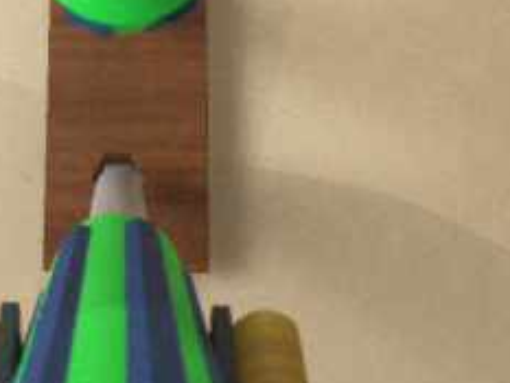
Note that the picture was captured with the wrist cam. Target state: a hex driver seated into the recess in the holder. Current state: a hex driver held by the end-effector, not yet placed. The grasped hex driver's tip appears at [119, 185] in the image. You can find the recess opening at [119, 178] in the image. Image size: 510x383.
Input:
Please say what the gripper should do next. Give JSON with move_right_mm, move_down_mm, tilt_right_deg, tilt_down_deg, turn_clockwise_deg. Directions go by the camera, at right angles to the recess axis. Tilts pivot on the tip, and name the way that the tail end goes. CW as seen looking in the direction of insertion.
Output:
{"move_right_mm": 0.0, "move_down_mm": 0.0, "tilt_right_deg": 0, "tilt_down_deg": 0, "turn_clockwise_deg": 0}
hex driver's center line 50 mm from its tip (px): [118, 229]
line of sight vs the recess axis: 7°
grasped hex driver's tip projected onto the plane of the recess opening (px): [119, 178]
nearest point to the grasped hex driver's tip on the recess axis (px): [119, 185]
